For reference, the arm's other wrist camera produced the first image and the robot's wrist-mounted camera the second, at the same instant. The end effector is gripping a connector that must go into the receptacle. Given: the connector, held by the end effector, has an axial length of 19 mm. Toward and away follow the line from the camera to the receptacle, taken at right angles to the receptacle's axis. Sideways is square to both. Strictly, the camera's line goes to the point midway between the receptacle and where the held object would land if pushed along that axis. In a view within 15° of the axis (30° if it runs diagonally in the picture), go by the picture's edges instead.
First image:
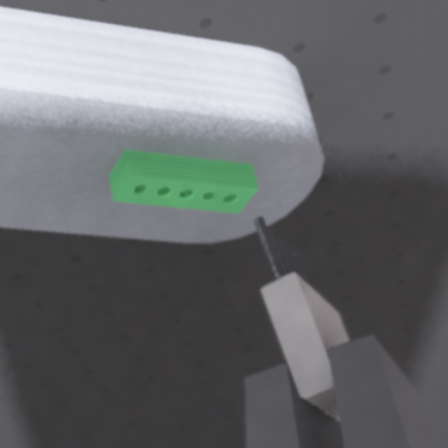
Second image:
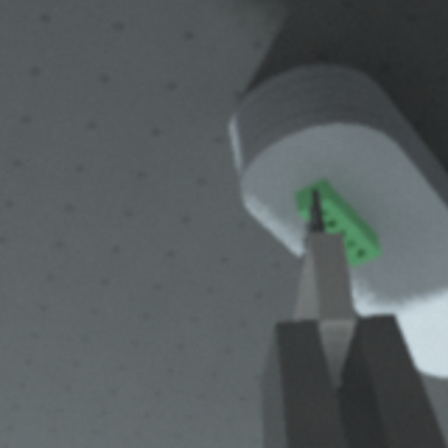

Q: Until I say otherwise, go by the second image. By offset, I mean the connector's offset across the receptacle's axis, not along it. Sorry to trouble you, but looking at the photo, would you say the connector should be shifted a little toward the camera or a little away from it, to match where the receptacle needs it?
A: away

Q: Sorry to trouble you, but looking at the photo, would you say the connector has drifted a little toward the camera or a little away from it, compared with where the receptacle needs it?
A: toward

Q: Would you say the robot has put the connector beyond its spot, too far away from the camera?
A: No

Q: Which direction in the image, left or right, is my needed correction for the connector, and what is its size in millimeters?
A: Right, 3.4 mm

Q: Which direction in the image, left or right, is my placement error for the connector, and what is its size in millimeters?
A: Left, 3.4 mm

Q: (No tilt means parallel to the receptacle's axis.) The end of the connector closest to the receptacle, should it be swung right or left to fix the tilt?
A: It should be swung left.

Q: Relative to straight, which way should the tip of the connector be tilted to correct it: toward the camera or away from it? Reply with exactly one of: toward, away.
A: toward

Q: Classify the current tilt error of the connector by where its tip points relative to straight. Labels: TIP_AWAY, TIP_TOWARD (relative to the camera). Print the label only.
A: TIP_AWAY

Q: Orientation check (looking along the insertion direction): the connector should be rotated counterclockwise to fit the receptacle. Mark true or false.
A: True

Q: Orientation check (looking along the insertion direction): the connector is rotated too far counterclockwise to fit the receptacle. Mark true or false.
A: False

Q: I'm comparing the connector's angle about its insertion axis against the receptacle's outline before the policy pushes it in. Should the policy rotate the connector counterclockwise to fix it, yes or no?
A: Yes.
